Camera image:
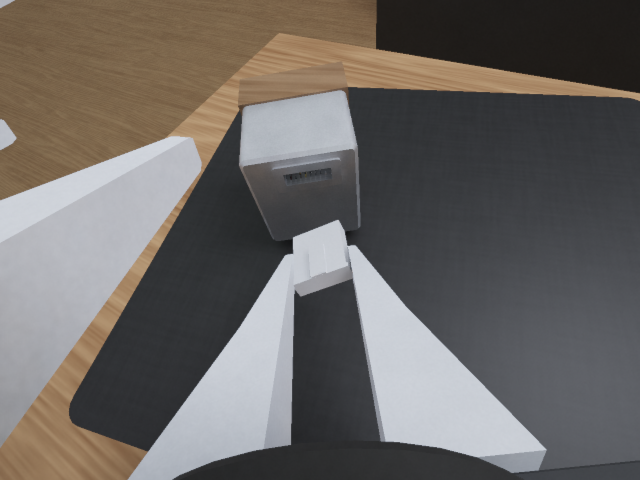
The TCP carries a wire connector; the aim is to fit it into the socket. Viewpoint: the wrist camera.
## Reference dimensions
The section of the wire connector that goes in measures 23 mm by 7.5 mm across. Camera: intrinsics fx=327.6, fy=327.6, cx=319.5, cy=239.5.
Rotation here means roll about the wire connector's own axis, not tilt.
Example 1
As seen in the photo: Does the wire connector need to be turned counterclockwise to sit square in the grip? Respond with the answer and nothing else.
no
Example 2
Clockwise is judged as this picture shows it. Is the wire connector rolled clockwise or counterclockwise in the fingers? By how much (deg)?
16° counterclockwise
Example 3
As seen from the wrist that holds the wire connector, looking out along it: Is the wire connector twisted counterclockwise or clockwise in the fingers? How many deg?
16° counterclockwise
